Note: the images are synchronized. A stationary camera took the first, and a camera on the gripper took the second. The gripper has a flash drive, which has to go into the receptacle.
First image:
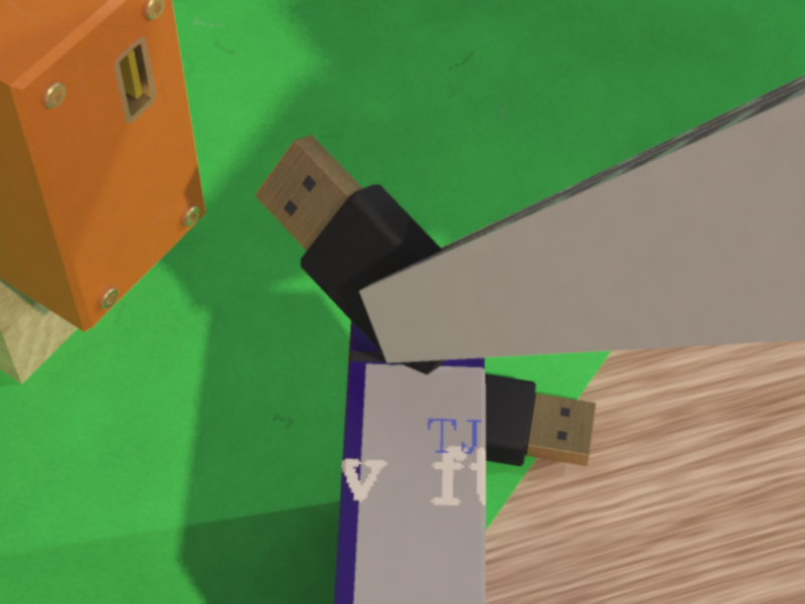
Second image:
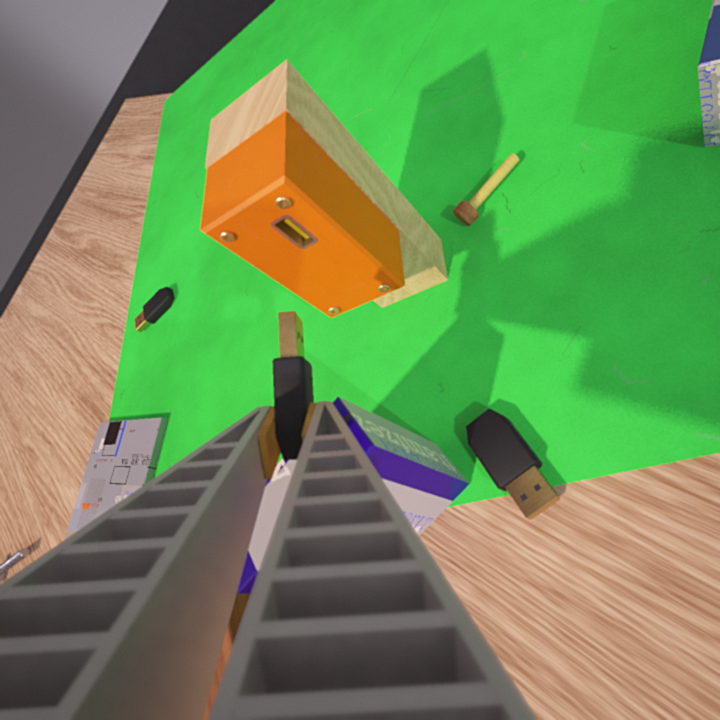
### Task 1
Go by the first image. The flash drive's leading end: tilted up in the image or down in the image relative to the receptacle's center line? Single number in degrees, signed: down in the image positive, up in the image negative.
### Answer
-16
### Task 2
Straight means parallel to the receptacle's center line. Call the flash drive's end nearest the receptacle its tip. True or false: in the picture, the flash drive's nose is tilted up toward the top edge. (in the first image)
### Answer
True
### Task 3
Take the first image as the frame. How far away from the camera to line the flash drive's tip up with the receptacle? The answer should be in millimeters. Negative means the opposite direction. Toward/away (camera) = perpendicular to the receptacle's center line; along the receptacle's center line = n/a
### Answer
1
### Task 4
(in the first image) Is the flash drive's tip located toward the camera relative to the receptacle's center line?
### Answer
Yes
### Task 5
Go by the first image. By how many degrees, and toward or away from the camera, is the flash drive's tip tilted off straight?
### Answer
8 degrees, toward the camera.
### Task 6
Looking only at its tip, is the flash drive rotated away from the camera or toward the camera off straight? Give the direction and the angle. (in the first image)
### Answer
Toward the camera, 8°
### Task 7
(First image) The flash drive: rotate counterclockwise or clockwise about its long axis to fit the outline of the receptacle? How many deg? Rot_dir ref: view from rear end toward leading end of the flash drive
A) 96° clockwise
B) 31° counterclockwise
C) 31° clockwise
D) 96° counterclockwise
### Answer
B
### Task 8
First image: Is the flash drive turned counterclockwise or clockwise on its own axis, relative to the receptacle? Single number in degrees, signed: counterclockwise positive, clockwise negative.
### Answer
-31
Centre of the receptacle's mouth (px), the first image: (135, 80)
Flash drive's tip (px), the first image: (282, 165)
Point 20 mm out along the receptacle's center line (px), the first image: (237, 138)
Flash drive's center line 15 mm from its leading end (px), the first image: (351, 237)
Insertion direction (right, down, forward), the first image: [-0.82, -0.48, 0.32]
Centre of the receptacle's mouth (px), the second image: (294, 232)
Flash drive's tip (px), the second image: (290, 316)
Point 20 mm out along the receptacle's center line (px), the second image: (294, 289)
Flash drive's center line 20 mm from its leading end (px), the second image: (294, 391)
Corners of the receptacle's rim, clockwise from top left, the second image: (273, 224), (286, 216), (315, 240), (302, 247)
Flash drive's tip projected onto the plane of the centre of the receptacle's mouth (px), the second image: (291, 232)
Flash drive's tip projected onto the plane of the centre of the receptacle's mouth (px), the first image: (132, 80)
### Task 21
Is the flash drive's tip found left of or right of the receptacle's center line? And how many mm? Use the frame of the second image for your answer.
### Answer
Left, 1 mm
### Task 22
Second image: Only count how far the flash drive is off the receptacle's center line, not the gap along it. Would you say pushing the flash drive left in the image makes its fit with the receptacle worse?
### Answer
Yes
